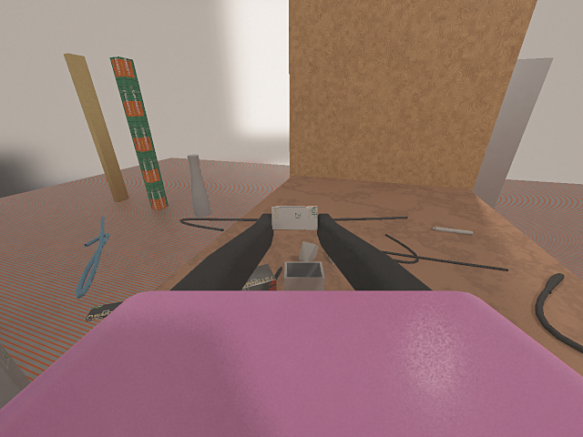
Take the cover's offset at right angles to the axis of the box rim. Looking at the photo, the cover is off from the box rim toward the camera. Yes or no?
No
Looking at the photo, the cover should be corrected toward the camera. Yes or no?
Yes
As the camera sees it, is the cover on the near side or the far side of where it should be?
the far side
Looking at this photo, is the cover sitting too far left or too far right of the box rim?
It's sitting too far left.
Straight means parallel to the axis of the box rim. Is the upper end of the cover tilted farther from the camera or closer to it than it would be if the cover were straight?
farther
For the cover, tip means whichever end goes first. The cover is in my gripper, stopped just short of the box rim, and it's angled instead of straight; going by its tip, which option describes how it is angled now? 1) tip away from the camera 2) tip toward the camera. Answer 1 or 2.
2
